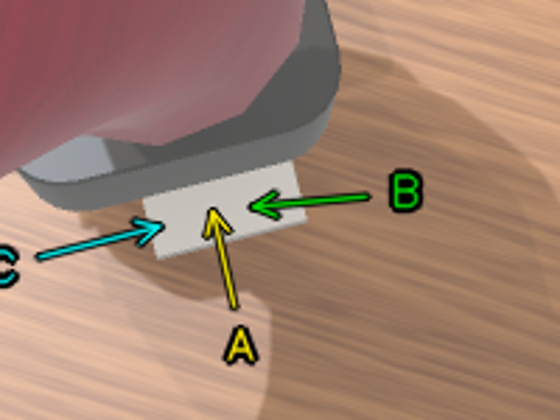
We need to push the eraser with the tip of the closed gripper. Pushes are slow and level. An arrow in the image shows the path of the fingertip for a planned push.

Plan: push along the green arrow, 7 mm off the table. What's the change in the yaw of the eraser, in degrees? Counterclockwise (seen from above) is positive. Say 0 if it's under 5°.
0
